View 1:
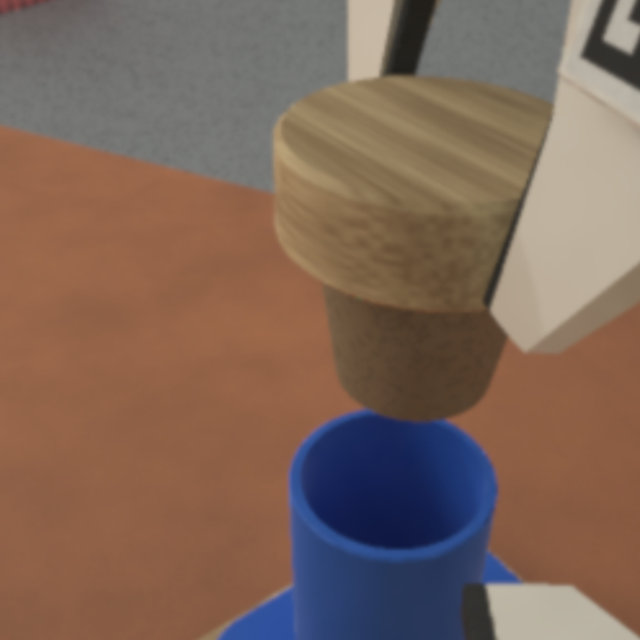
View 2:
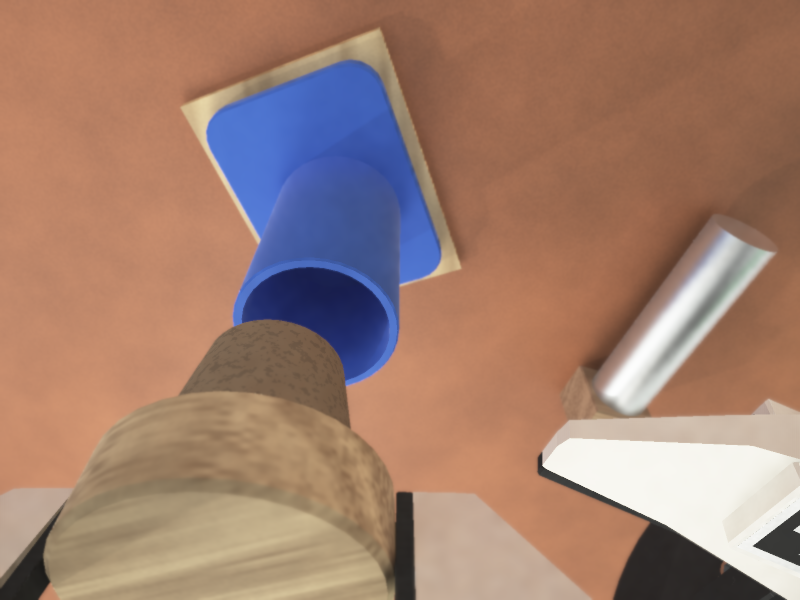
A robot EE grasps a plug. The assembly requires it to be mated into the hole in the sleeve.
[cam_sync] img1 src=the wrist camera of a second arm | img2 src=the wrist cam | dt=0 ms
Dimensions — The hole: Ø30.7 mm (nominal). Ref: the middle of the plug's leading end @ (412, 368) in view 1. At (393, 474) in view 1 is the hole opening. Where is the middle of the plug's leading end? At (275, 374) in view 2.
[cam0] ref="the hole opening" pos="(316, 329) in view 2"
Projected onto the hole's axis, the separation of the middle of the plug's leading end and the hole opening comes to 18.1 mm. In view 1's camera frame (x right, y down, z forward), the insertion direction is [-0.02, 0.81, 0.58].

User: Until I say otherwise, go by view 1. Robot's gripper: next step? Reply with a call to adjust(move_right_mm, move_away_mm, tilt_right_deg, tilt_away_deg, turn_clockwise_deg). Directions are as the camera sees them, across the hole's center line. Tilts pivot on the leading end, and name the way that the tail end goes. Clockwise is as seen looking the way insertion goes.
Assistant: adjust(-1.9, -5.9, -1, 1, 0)

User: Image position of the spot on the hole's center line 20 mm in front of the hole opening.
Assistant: (399, 381)

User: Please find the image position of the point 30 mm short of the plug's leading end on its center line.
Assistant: (430, 197)

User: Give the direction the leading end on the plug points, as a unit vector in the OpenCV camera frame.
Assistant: [-0.04, 0.80, 0.60]

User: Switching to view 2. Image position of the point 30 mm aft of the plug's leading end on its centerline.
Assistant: (240, 524)

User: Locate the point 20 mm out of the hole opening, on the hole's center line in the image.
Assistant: (302, 398)

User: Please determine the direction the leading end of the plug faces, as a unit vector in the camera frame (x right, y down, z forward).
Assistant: [-0.01, -0.58, 0.81]

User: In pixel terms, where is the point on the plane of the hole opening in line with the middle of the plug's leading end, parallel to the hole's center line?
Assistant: (291, 313)

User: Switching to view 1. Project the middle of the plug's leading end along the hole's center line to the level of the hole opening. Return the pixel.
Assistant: (406, 450)

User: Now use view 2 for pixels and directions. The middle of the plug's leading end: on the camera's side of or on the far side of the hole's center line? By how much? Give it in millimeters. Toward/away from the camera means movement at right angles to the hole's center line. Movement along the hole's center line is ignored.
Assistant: Camera's side, 2.7 mm
